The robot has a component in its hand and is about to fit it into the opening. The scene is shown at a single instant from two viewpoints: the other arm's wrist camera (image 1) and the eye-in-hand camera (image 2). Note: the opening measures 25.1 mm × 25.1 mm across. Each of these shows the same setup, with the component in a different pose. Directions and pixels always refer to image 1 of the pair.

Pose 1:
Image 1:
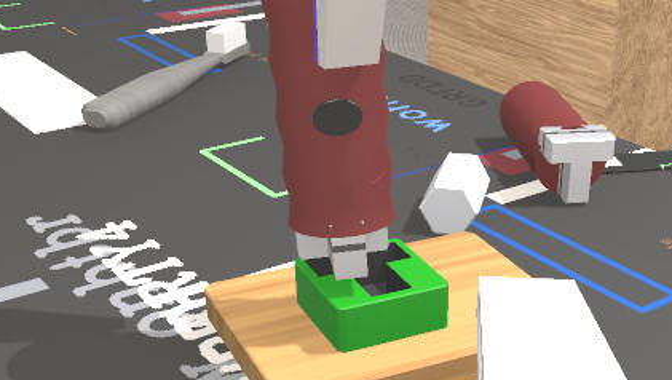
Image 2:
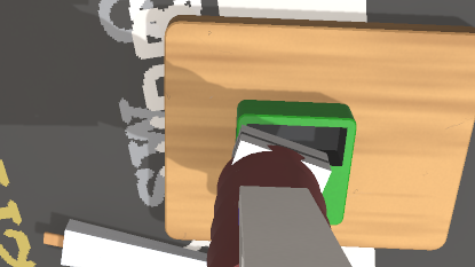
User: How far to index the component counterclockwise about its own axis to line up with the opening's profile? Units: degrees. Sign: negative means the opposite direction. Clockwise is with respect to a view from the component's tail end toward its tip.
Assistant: +16

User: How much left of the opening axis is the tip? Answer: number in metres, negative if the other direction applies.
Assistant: +0.0058

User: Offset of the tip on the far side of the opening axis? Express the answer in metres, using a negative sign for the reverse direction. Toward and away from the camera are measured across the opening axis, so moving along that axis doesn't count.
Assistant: -0.0024

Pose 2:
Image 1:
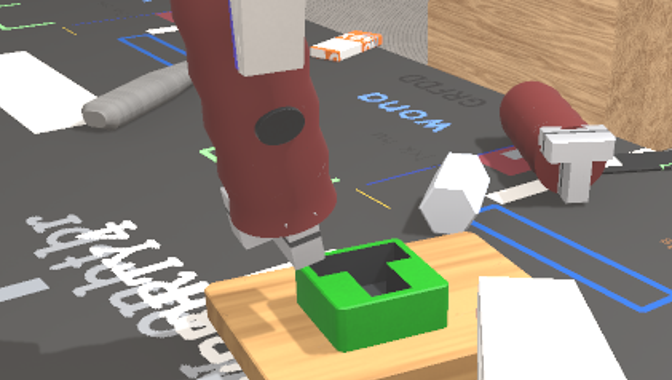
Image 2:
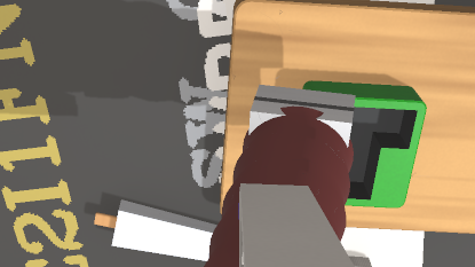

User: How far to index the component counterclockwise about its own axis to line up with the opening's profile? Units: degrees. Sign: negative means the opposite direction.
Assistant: -1

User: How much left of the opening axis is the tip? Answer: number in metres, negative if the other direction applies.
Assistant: +0.0185
